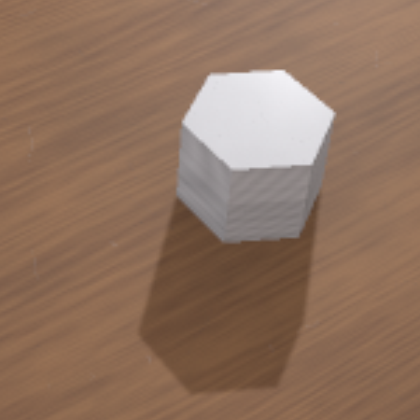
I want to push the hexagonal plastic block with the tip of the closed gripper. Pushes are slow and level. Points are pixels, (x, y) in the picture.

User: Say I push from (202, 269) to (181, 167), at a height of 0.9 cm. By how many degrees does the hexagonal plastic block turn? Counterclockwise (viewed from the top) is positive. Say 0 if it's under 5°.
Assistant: -55
